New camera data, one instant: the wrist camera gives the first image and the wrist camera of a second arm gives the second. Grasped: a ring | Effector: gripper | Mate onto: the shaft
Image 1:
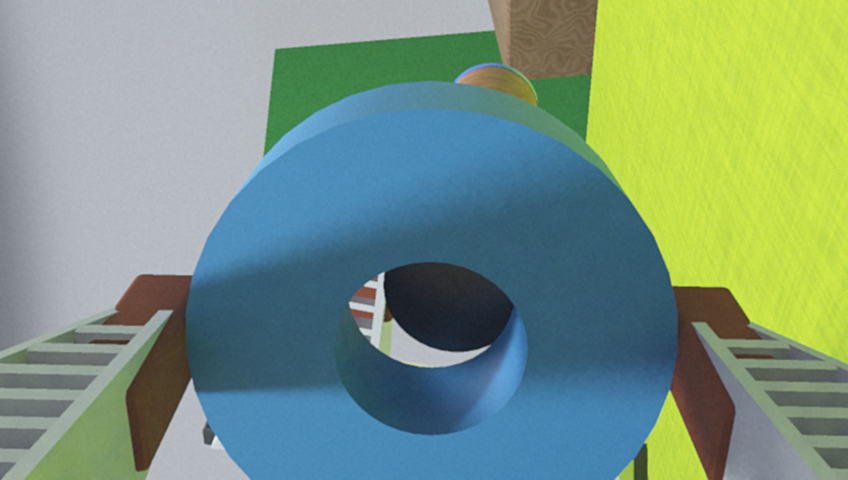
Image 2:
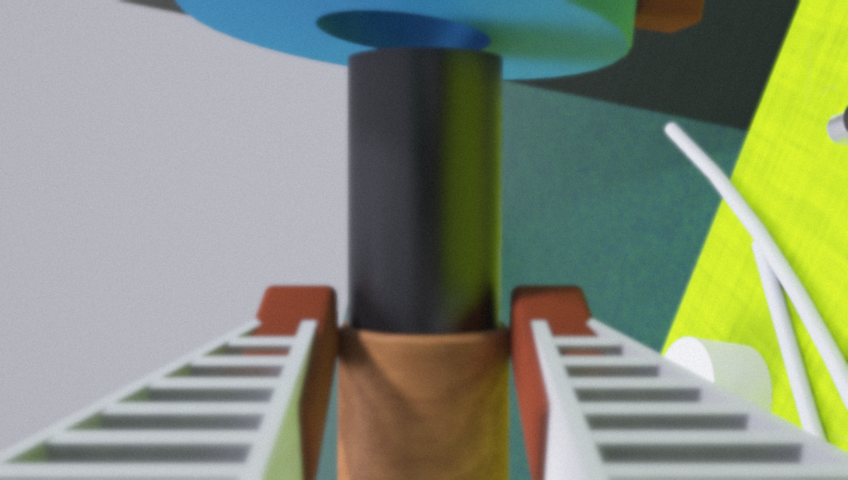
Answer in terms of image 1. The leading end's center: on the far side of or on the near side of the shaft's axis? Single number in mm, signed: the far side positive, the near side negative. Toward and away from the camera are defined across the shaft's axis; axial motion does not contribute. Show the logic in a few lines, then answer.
Image 1: leading end at (431, 292), shaft at (453, 289)
Image 2: leading end at (403, 34), shaft at (425, 59)
Let g be the gap along the axis, d the offset away from image 1's camera, and s the offset to the right in image 1
s ≈ -2.6 mm
In image 1 it looks 1.0 mm out along the axis: 0.44 g + 0.9 d + 0.02 s = 1.0
In image 2 it looks 2.9 mm out along the axis: 0.99 g + 0.15 d + 0.01 s = 2.9
Solving: g = 3.0 mm, d = -0.3 mm
=> -0.3

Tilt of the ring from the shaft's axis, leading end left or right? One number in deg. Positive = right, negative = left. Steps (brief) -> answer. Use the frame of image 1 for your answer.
Leading end at (431, 292)
10 mm back along its center line: (431, 327)
If it were straight, that would be at (421, 330)
The difference has a component of 8.4 px right
At about 8.75 px/mm, that's 8.4 / 8.75 = 1.0 mm
Its tail end leans asin(1.0 / 10) = 6° that way, so its leading end points left
=> -6

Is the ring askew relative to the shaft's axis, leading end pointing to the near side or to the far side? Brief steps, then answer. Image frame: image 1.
Leading end at (431, 292)
10 mm back along its center line: (431, 327)
If it were straight, that would be at (421, 330)
The difference has a component of 4.4 px to the near side
At about 7.71 px/mm, that's 4.4 / 7.71 = 0.6 mm
Its tail end leans asin(0.6 / 10) = 3° that way, so its leading end points to the far side
=> Far side

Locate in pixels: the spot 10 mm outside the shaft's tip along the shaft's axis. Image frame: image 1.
(446, 325)

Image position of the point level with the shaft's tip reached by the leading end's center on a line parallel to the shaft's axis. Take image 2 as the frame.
(403, 59)

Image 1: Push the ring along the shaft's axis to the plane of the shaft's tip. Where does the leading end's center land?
(434, 282)
